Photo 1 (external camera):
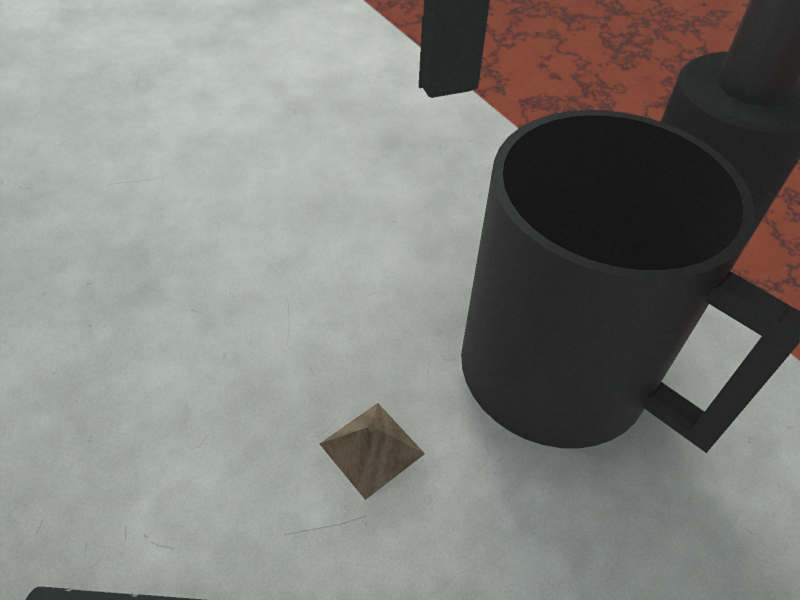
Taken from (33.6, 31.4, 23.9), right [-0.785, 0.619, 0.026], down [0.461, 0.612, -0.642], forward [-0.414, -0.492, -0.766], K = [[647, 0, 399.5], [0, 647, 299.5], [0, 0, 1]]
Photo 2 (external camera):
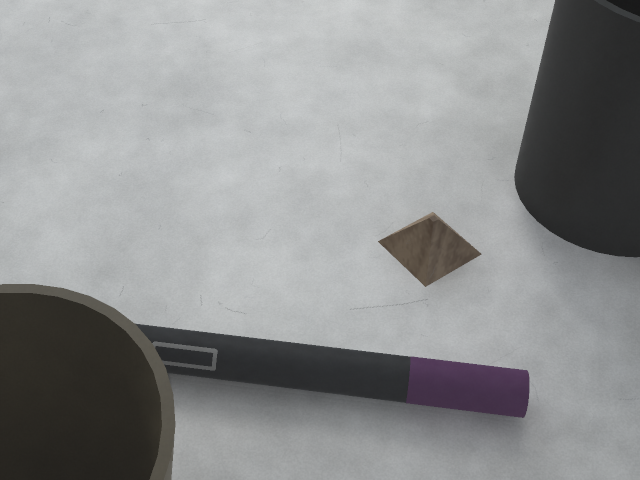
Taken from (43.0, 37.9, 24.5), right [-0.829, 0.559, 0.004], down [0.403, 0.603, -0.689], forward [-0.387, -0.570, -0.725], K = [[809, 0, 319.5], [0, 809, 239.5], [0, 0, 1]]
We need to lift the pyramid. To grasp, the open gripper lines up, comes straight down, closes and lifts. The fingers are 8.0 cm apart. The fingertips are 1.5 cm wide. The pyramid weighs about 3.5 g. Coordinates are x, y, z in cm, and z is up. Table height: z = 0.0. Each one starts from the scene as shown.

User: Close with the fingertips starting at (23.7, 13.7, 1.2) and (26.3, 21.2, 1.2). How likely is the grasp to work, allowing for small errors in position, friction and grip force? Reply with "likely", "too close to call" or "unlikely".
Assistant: unlikely

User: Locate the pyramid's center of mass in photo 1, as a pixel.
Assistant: (371, 443)

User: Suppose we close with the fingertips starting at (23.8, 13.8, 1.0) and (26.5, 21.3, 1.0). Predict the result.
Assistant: A finger hits the pyramid on the way in.
